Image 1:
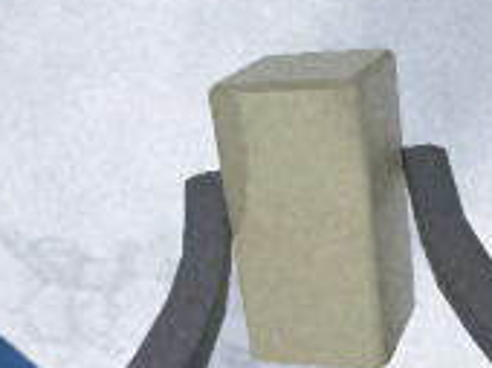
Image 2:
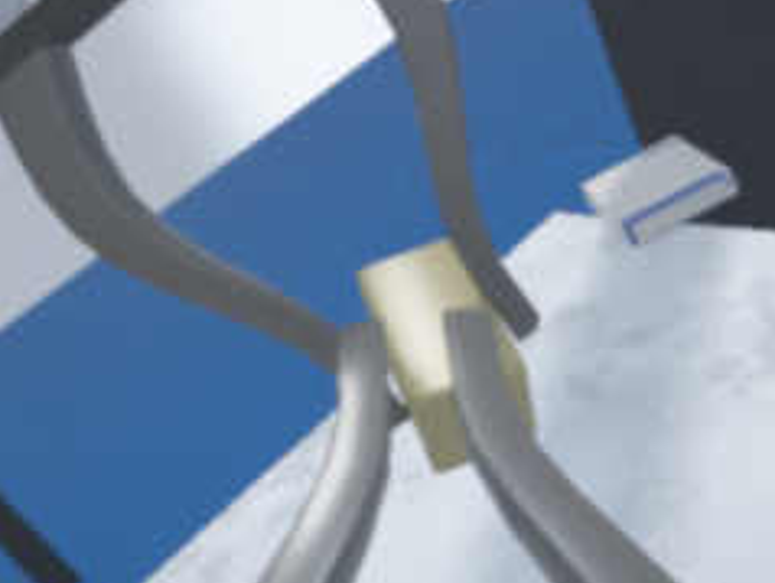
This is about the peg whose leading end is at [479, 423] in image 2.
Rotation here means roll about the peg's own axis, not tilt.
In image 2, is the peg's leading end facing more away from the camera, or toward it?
Toward

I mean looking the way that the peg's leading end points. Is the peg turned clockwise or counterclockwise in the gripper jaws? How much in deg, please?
20.9° counterclockwise
